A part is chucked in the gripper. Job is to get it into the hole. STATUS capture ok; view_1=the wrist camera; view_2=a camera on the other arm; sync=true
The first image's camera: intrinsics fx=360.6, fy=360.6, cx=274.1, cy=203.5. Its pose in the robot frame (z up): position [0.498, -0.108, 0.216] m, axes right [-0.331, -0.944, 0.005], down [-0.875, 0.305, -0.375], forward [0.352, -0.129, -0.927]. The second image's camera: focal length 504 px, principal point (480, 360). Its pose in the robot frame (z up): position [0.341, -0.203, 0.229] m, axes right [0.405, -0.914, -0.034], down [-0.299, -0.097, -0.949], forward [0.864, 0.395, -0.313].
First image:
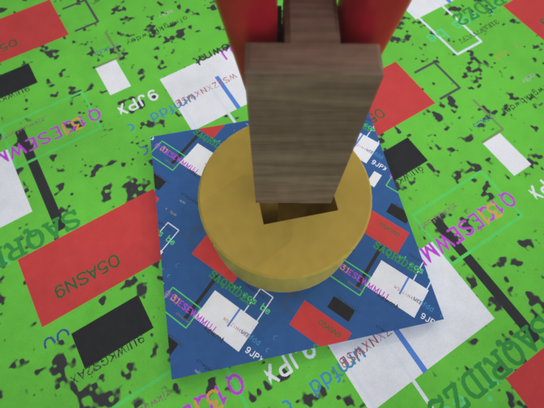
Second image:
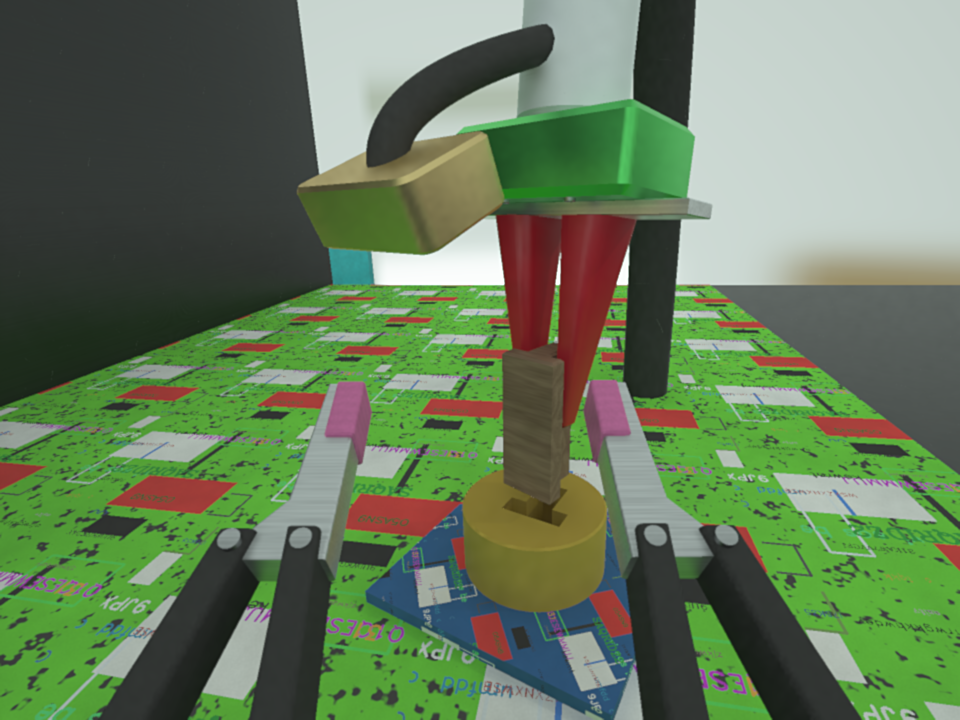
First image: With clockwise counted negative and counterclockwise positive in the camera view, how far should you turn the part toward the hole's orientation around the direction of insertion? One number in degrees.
+11.6°

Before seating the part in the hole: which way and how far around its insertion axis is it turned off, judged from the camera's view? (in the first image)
clockwise 11.6°

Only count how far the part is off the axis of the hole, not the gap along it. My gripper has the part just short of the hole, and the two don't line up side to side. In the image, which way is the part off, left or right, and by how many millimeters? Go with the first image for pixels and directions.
Left, 1 mm

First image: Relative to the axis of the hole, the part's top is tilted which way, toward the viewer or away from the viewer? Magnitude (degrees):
Away, 0.4 degrees

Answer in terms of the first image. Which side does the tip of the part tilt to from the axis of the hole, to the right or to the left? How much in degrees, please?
Left, 0.5 degrees
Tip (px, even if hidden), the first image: (292, 170)
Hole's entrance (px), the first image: (292, 183)
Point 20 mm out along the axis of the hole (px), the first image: (295, 160)
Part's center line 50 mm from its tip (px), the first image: (303, 85)
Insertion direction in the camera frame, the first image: [-0.01, 0.38, 0.93]
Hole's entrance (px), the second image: (543, 500)
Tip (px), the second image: (543, 483)
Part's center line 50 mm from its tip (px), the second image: (544, 392)
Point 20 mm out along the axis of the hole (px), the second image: (543, 466)
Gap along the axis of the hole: 10 mm
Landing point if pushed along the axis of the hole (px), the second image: (543, 499)
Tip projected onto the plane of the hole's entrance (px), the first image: (291, 181)
